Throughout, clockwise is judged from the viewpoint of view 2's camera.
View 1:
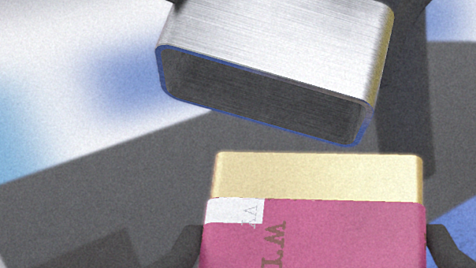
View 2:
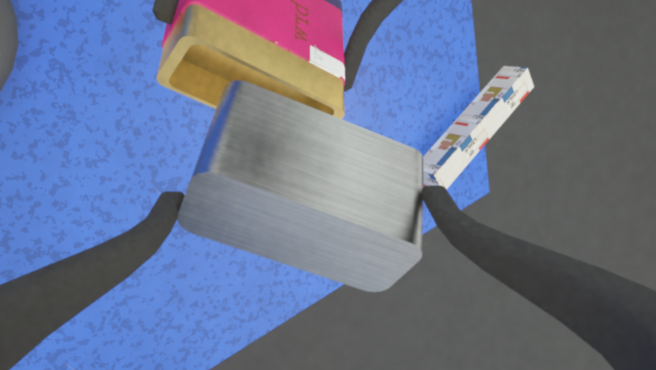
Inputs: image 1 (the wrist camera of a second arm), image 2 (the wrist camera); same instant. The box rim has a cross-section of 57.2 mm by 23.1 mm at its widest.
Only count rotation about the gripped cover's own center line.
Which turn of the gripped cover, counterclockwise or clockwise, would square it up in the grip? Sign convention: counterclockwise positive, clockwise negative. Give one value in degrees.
+22.1
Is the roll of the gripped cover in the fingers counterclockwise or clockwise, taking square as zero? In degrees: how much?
Clockwise, 22.1°
